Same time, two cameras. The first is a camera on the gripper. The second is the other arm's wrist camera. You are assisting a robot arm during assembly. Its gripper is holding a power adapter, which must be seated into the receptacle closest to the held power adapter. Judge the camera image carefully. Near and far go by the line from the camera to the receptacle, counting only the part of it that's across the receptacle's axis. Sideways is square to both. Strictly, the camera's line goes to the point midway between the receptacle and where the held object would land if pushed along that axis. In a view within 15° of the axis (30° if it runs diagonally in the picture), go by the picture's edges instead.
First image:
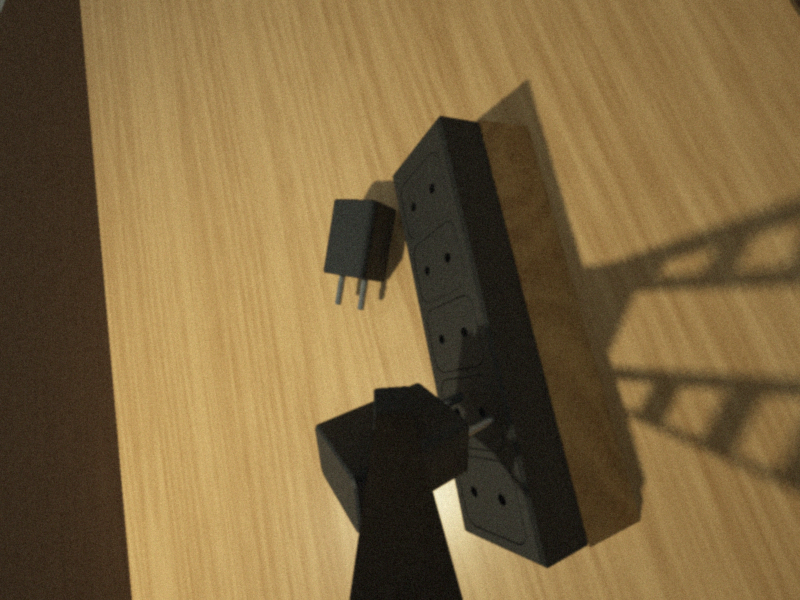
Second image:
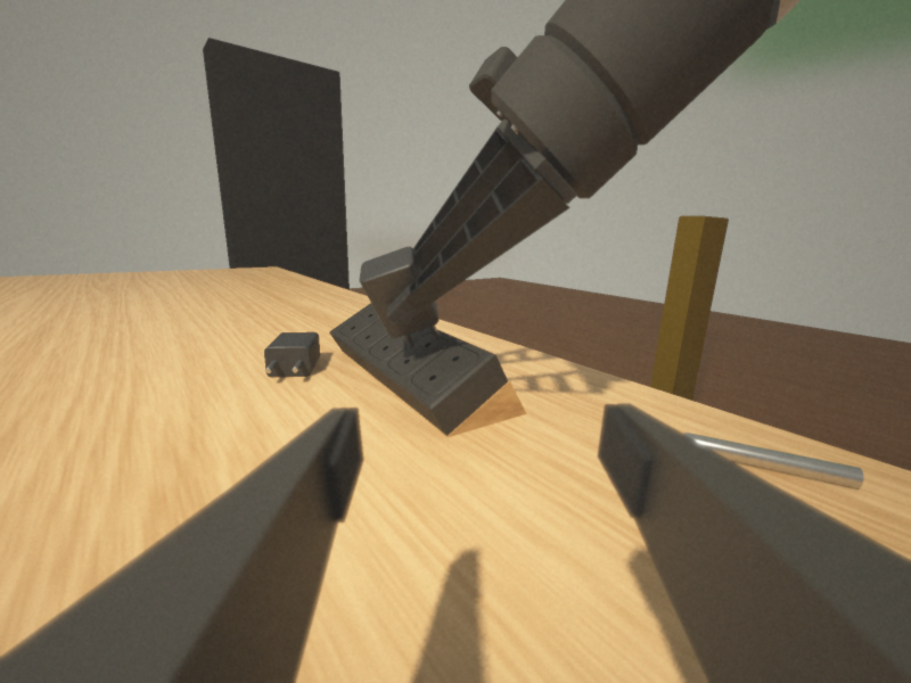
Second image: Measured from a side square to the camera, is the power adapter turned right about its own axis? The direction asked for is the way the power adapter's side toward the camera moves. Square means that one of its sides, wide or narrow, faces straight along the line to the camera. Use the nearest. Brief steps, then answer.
Across its tip, its midline runs from (408, 346) to (440, 336)
Square to the camera, that would run from (409, 349) to (439, 334)
So it's rolled about 13° left
Answer: No
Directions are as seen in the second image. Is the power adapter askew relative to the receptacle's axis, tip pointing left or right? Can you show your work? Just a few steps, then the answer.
Tip at (424, 341)
50 mm back along its center line: (395, 283)
If it were straight, that would be at (390, 280)
The difference has a component of 3.4 px right
At about 1.6 px/mm, that's 3.4 / 1.6 = 2.1 mm
Its tail end leans asin(2.1 / 50) = 2° that way, so its tip points left
Answer: Left
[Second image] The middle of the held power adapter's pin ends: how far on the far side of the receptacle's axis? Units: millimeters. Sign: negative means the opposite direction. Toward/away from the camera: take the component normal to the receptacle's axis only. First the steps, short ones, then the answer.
The second image: tip at (424, 341), receptacle at (417, 353)
The first image: tip at (476, 406), receptacle at (469, 412)
Let g be the gap along the axis, d the offset away from the second image's camera, and s the offset to the right in the second image
s ≈ 8.0 mm
In the second image it looks 4.4 mm out along the axis: 0.87 g + 0.48 d - 0.01 s = 4.4
In the first image it looks -1.5 mm across the axis (down is positive): -0.91 d + 0.42 s = -1.5
Solving: g = 2.2 mm, d = 5.3 mm
Answer: 5.3
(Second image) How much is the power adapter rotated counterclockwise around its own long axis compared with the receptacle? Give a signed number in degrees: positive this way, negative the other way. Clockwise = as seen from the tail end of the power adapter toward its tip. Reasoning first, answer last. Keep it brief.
Across its tip, its midline runs from (408, 346) to (440, 336)
Matched to the receptacle, that would run from (411, 351) to (436, 331)
So it's rolled about 33° clockwise
Answer: -33
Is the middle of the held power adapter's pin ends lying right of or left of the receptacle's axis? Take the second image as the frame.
Right
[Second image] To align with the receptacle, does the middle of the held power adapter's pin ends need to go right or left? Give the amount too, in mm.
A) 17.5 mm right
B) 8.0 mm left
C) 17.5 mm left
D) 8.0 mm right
B
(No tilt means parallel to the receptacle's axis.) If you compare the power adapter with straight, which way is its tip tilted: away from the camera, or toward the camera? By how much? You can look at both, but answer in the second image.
Away from the camera, 9 degrees
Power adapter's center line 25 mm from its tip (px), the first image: (429, 430)
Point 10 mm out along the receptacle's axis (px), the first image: (450, 417)
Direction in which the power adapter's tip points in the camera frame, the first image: [0.84, -0.24, 0.49]
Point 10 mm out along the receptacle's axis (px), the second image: (410, 341)
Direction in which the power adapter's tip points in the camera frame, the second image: [0.30, 0.72, 0.63]
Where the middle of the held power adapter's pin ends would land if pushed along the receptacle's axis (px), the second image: (425, 344)
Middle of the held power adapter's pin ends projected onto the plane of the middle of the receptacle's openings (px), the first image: (480, 405)
